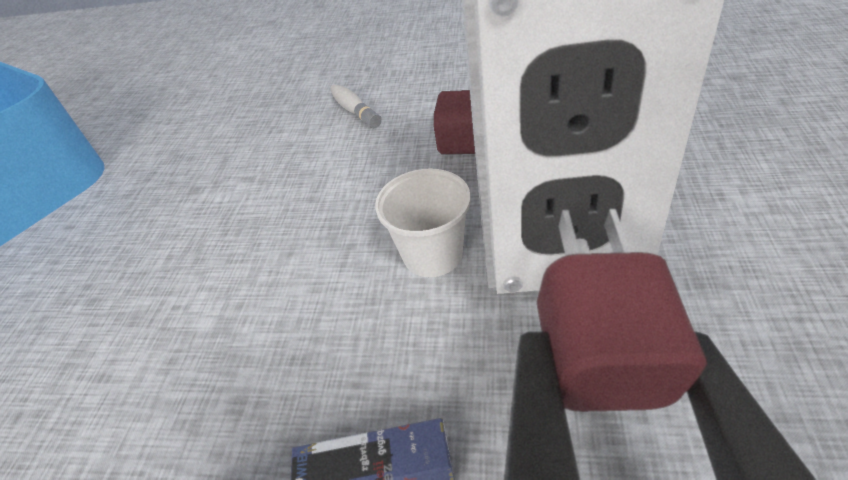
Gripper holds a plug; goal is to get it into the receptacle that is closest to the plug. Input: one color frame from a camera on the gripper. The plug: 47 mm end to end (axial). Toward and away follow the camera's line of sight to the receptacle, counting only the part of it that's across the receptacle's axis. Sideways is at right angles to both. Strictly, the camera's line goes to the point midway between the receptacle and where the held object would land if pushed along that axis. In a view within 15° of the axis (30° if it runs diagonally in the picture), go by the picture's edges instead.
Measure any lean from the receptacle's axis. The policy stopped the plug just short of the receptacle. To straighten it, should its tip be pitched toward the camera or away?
Its tip should be pitched away from the camera.
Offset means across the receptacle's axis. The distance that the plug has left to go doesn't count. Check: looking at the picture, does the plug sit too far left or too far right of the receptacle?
Too far right
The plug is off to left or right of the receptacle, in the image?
Right
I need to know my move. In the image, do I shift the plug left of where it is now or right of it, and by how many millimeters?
Left of it, 2.2 mm
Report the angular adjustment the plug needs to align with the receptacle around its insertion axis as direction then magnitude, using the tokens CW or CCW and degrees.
CCW 6.6
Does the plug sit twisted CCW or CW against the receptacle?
It sits twisted 6.6° CW.
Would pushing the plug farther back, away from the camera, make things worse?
No
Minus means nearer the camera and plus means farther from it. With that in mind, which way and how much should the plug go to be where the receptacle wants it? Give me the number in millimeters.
+3.9 mm
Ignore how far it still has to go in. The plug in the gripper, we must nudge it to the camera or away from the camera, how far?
Away from the camera, 3.9 mm.
